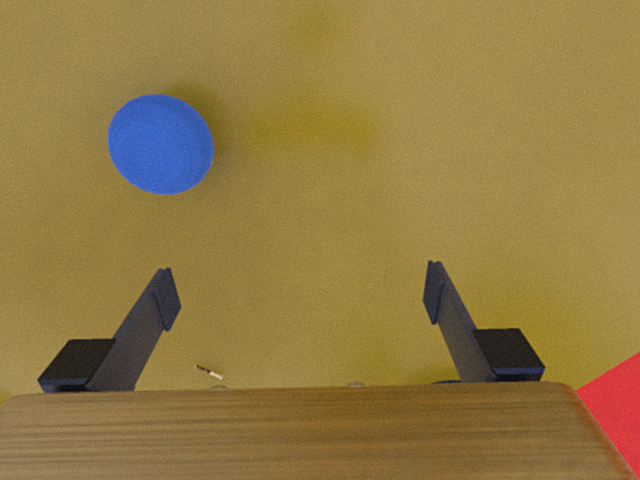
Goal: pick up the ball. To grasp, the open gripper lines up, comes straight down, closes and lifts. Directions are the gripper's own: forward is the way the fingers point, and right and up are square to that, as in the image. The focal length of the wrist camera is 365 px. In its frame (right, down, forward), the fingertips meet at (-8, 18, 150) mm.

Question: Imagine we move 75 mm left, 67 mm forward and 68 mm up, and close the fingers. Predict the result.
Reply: A finger catches its edge, and pushes it aside.

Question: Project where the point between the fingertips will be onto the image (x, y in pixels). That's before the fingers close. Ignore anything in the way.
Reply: (142, 88)
